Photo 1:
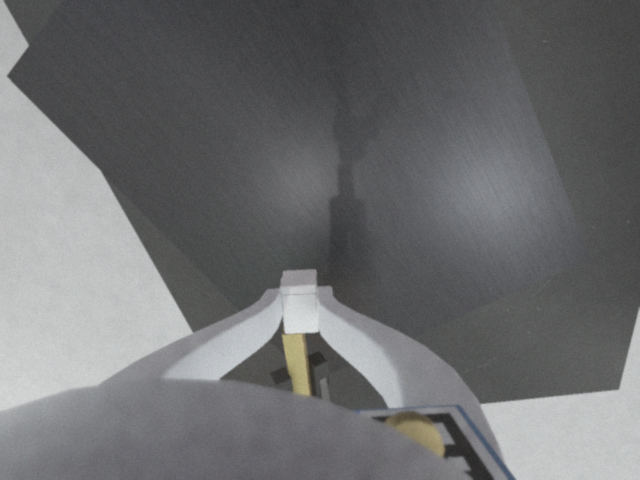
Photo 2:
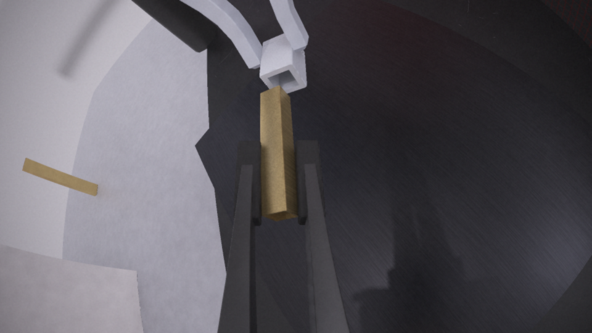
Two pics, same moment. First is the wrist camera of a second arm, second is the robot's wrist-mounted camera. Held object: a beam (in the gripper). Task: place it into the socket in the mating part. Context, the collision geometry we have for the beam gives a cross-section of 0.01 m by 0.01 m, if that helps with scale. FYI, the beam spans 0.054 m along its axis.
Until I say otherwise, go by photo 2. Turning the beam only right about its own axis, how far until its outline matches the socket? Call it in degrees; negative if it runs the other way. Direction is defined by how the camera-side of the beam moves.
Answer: 2
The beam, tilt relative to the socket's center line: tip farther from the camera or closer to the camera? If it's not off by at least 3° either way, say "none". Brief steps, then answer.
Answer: If it were straight, the beam would be seen about 47° from end-on
It's seen about 48° from end-on
Its rear end leans 48 - 47 = 1° farther from the camera, so its tip points closer to the camera
So: none
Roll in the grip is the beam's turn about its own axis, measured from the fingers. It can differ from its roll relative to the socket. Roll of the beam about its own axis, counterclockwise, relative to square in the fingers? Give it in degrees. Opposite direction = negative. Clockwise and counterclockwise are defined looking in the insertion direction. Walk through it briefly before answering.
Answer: Across its tip, its midline runs from (265,99) to (285,91)
Square in the fingers, that would run from (264,96) to (286,95)
So it's rolled about 30° counterclockwise
So: 30
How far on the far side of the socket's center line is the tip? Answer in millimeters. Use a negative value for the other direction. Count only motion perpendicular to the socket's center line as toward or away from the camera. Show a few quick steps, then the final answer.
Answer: Photo 2: tip at (275,95), socket at (283,81)
Photo 1: tip at (292,327), socket at (302,322)
Let g be the gap along the axis, d the offset away from photo 2's camera, and s the offset to the right in photo 2
s ≈ -3.5 mm
In photo 2 it looks 6.4 mm out along the axis: 0.7 g + 0.72 d + 0.01 s = 6.4
In photo 1 it looks 1.9 mm out along the axis: 0.81 g - 0.54 d - 0.24 s = 1.9
Solving: g = 4.4 mm, d = 4.7 mm
So: 4.7
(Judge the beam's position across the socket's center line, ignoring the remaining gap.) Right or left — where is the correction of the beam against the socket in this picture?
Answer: Right
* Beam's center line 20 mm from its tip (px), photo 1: (297,357)
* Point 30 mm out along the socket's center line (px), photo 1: (306,369)
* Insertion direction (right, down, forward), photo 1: [-0.05, -0.93, -0.35]
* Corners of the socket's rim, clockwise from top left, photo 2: (267,78), (288,69), (299,85), (278,92)
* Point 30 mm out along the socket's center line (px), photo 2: (283,137)
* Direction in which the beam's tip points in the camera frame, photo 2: [-0.07, -0.89, 0.44]
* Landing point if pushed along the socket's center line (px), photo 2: (275,88)
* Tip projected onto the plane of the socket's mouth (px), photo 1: (292,320)
